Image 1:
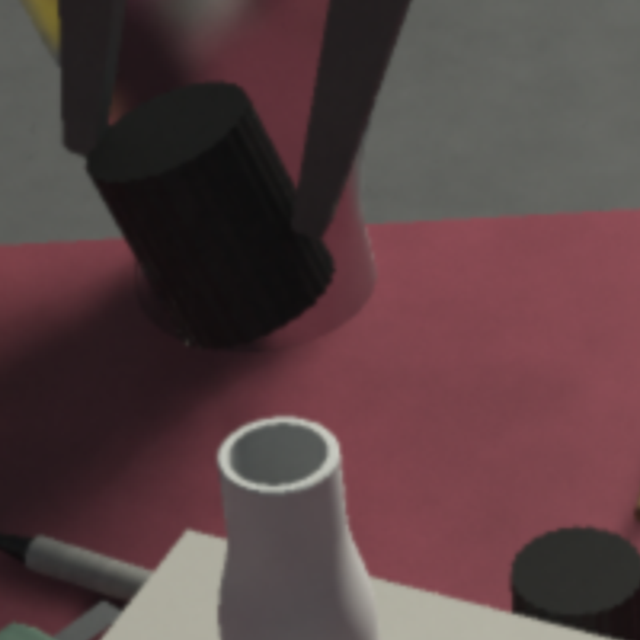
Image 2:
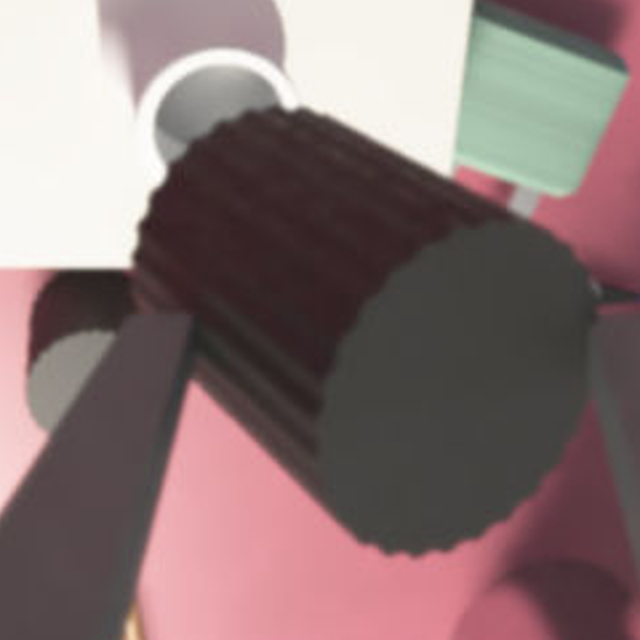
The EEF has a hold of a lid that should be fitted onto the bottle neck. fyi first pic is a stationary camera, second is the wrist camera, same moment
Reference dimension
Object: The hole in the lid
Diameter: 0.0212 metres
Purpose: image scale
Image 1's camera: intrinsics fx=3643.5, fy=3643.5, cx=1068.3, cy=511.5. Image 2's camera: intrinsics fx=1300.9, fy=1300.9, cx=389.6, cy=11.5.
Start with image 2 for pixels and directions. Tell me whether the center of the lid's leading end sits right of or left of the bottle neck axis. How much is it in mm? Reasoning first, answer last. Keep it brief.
Leading end at [262, 240], bottle neck at [221, 127]
Gap along the axis ≈ 32.0 mm
Pushed straight on, it lands at [223, 124]
Its miss has a component of 3.6 px right
Scale that way ≈ 8.69 px/mm
Offset = 3.6 / 8.69 = 0.4 mm
=> right, 0.4 mm
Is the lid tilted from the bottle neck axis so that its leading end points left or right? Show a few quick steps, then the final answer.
Leading end at [262, 240]
30 mm back along its center line: [456, 381]
If it were straight, that would be at [321, 417]
The difference has a component of 140.9 px right
At about 13.71 px/mm, that's 140.9 / 13.71 = 10.3 mm
Its back end leans asin(10.3 / 30) = 20° that way, so its leading end points left
=> left
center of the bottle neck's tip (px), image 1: [278, 454]
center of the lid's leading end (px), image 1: [256, 297]
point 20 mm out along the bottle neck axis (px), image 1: [266, 356]
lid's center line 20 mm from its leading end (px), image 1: [200, 193]
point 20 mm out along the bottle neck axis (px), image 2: [242, 194]
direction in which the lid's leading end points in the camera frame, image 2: [-0.56, -0.21, 0.80]
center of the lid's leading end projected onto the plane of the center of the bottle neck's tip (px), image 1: [275, 455]
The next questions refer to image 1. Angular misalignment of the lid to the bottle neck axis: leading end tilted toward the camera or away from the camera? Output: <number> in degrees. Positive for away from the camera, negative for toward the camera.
-8
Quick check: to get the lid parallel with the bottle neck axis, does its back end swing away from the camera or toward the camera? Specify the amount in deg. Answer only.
toward, 8°
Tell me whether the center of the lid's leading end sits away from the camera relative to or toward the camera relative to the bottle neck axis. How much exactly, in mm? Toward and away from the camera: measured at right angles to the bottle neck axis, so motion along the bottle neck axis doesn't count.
toward, 0.2 mm
